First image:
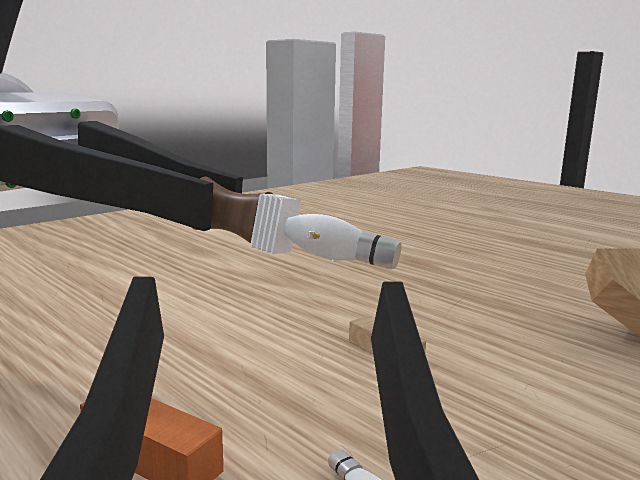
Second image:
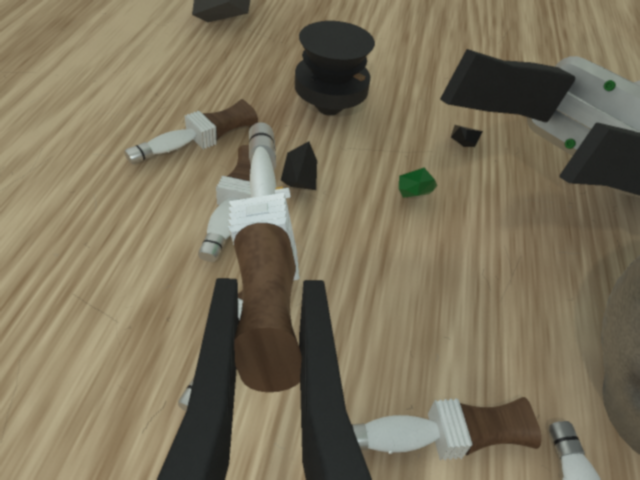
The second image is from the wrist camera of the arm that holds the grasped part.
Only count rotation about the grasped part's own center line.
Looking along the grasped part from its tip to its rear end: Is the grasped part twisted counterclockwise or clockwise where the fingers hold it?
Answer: clockwise
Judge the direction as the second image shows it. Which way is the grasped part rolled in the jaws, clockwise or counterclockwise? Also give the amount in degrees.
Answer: counterclockwise, 11°
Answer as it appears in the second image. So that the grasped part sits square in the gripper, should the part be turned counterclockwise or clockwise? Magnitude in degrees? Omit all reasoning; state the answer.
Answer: clockwise, 11°
